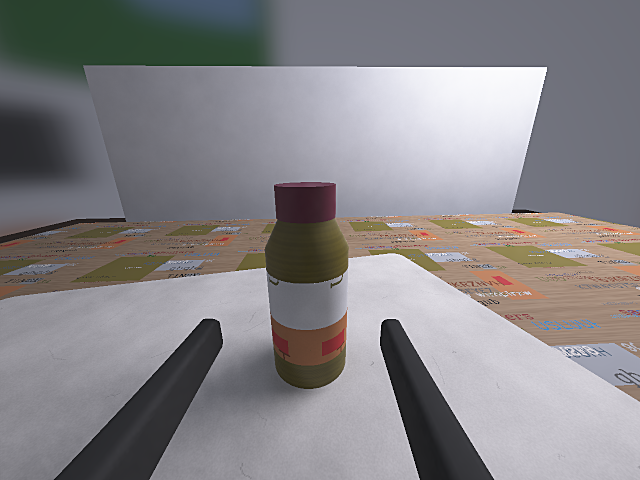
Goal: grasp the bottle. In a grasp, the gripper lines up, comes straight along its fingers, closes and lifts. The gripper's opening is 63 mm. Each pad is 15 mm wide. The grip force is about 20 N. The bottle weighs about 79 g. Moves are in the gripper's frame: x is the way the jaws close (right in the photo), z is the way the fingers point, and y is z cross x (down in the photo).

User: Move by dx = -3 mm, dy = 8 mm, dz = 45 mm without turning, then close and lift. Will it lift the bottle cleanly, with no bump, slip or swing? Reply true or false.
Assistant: true

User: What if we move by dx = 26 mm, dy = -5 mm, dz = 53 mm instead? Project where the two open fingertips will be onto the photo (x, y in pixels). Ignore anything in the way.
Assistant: (299, 265) and (403, 265)

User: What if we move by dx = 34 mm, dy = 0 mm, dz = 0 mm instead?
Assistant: (307, 332) and (468, 333)

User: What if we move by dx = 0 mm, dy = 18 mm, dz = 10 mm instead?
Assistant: (236, 349) and (372, 350)

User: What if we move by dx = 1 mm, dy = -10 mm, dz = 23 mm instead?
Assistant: (241, 281) and (373, 281)

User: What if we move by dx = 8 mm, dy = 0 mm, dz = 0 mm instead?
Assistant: (240, 332) and (400, 333)

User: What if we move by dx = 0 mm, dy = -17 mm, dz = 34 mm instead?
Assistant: (244, 260) and (367, 260)
